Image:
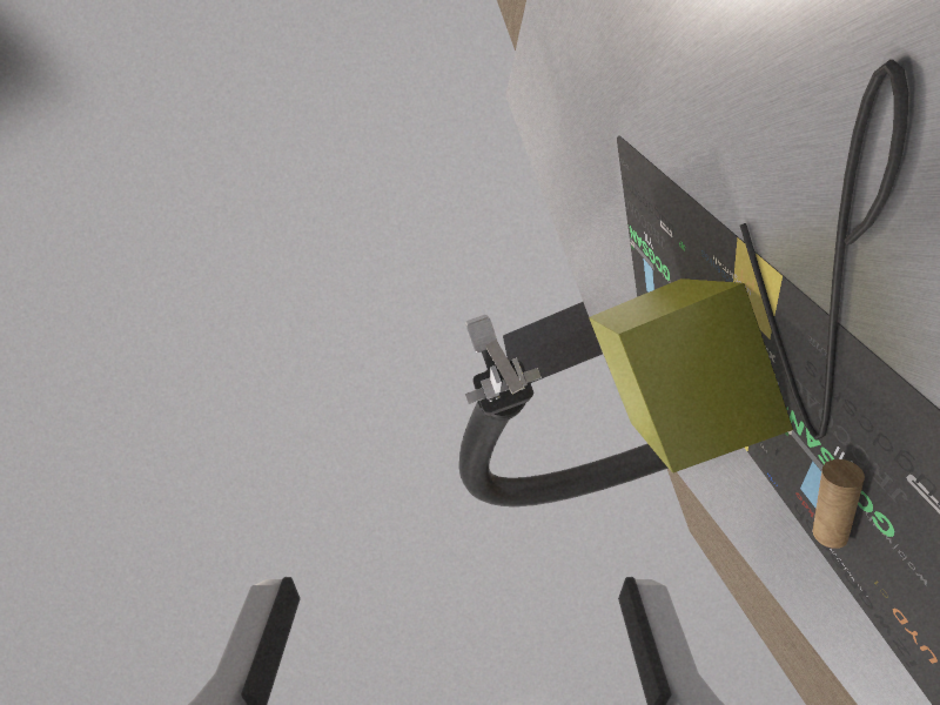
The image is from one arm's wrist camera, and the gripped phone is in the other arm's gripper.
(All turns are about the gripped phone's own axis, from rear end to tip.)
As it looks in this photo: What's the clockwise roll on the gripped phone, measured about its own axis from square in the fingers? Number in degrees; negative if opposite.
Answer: -10
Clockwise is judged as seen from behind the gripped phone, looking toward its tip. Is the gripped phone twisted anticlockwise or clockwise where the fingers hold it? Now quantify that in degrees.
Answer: 10 deg clockwise
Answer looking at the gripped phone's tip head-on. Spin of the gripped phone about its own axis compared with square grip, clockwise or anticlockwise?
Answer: anticlockwise
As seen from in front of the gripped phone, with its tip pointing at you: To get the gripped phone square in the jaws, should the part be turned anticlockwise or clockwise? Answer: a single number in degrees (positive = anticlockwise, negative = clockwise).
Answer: -10
